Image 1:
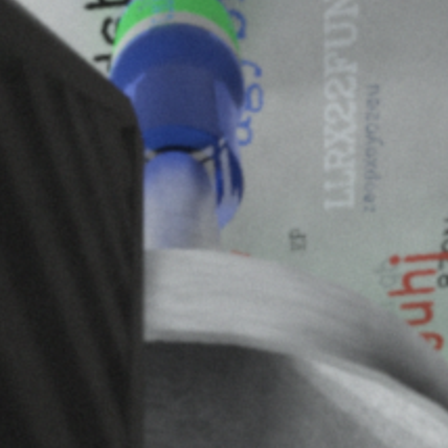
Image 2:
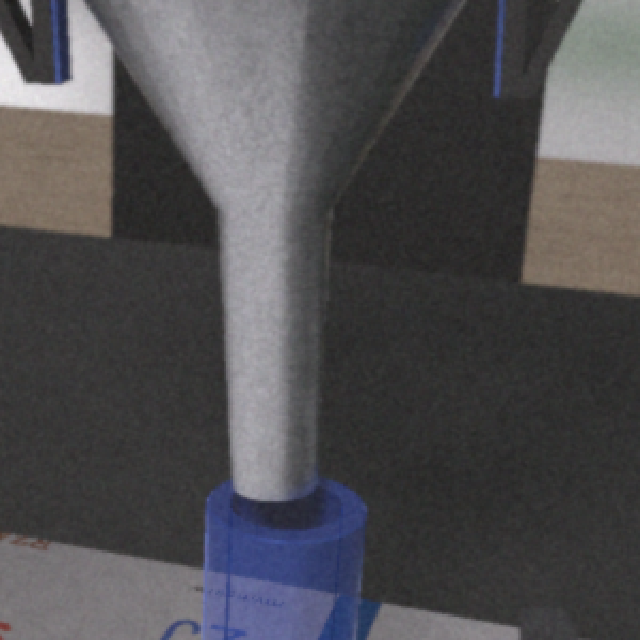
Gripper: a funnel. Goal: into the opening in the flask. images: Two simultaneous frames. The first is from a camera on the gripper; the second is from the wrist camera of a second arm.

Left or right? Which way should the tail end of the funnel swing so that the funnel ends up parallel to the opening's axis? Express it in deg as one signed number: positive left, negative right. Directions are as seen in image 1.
0
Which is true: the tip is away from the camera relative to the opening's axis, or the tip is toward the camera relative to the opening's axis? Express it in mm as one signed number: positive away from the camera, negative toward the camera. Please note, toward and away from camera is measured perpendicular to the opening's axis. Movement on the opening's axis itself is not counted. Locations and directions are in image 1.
-2
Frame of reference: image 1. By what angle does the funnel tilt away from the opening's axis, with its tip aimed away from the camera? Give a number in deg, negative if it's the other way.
+3
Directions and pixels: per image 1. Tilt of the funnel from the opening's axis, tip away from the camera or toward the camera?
Away
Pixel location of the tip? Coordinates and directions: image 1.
(174, 186)
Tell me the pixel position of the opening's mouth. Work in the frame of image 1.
(176, 188)
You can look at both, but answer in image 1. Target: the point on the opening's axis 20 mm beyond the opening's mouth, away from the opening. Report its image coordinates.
(176, 252)
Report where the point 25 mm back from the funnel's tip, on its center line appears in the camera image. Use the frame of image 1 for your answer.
(173, 261)
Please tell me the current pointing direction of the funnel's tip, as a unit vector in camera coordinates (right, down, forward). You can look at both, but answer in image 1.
[0.01, -0.54, 0.84]
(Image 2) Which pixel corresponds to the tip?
(274, 483)
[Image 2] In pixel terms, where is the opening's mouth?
(286, 504)
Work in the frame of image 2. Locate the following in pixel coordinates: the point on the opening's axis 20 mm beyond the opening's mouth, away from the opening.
(295, 370)
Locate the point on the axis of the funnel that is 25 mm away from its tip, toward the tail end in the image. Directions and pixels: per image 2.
(274, 312)
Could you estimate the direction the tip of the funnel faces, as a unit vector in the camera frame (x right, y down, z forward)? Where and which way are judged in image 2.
[-0.01, 0.93, 0.37]
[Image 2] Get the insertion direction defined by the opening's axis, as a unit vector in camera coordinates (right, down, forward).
[-0.06, 0.92, 0.38]
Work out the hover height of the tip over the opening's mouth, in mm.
3
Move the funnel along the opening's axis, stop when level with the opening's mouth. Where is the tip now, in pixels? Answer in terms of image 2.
(273, 502)
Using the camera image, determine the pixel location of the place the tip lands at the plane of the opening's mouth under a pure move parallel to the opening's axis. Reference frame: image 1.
(174, 178)
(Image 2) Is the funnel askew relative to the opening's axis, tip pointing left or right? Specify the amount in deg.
3° right
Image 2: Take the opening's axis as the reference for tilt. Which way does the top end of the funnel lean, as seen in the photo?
Left
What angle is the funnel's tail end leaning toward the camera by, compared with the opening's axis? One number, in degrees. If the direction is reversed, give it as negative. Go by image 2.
-1
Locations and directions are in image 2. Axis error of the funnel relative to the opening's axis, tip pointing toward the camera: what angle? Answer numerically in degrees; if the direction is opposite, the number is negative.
+1
